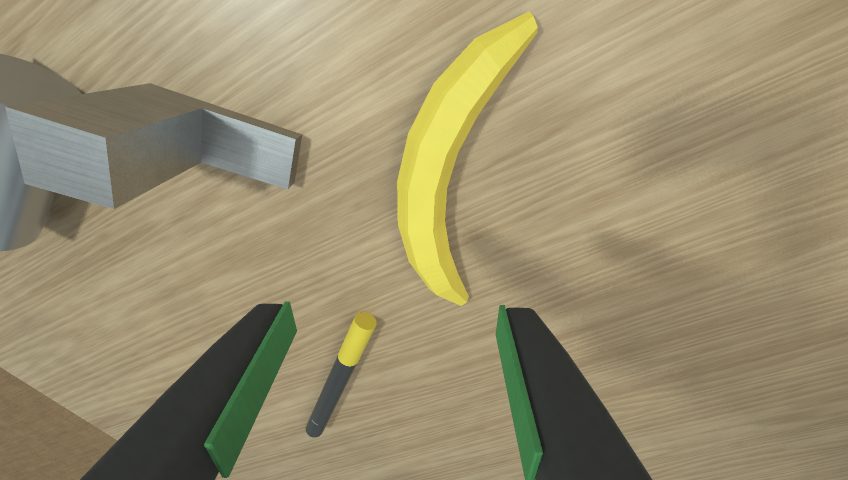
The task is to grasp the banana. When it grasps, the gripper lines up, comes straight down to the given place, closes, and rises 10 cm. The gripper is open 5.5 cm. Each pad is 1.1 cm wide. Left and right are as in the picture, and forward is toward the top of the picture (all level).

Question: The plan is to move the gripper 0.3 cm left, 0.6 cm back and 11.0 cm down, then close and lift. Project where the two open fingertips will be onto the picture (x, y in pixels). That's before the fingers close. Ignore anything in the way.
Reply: [360, 186] and [460, 187]

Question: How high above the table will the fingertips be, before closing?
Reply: 0.9 cm

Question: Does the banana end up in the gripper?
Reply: Yes

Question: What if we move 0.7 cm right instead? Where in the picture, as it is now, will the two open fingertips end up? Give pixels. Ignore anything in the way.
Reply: [320, 317] and [524, 320]

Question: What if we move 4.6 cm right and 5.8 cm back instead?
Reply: [452, 443] and [610, 447]
